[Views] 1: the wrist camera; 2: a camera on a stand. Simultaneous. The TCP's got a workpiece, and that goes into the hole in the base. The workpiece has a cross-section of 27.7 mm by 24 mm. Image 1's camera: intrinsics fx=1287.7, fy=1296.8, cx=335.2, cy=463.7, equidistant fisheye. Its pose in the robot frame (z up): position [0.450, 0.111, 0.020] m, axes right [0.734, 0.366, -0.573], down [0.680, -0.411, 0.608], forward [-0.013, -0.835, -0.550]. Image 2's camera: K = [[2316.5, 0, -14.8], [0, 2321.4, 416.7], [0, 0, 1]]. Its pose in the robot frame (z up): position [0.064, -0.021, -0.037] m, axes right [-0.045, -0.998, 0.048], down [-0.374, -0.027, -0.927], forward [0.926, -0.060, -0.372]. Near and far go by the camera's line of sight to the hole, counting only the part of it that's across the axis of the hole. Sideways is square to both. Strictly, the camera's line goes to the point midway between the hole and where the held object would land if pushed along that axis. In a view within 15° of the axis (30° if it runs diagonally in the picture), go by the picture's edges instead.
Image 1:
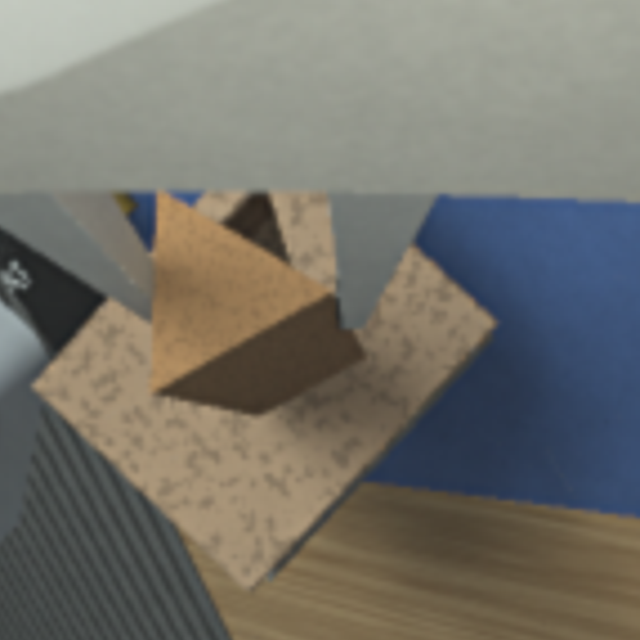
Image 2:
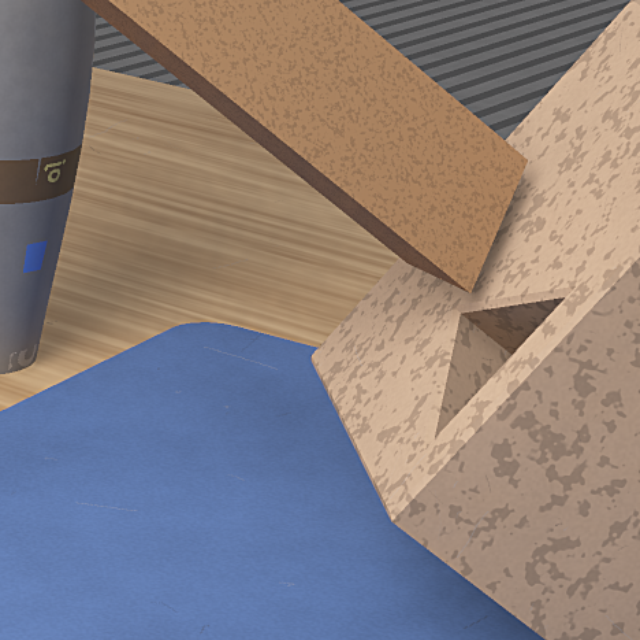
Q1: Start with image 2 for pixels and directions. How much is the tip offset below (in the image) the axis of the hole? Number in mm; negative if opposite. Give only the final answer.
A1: -11.8
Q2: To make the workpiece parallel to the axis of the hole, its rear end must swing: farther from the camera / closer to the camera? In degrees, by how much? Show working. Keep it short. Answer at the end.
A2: Tip at (467, 238)
50 mm back along its center line: (241, 53)
If it were straight, that would be at (240, 51)
The difference has a component of 2.4 px closer to the camera
At about 1.65 px/mm, that's 2.4 / 1.65 = 1.5 mm
Its rear end leans asin(1.5 / 50) = 2° that way, so its tip points farther from the camera
Answer: 2° farther
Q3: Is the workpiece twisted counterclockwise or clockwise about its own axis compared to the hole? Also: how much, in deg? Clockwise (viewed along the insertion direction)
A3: 42° counterclockwise
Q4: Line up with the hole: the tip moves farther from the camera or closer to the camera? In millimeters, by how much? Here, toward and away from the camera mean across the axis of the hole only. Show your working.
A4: Tip at (467, 238), hole at (482, 347)
Gap along the axis ≈ 4.1 mm
Pushed straight in, it lands at (485, 253)
Its miss has a component of 58.5 px farther from the camera
Scale that way ≈ 2.5 px/mm
Offset = 58.5 / 2.5 = 23.4 mm
Answer: 23.4 mm closer
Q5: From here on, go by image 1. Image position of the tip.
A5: (296, 355)
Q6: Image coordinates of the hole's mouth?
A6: (247, 253)
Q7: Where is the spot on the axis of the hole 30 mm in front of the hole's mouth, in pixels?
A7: (231, 234)
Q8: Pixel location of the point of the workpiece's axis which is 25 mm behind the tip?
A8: (284, 346)
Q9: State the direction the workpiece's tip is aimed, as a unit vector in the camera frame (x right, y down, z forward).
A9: [0.07, -0.01, 1.00]
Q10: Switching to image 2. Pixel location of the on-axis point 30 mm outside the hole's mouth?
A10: (341, 233)
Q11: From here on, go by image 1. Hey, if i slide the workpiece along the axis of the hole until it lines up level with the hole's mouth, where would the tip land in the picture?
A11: (297, 356)
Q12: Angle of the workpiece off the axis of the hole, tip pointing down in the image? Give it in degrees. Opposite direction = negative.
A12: +1
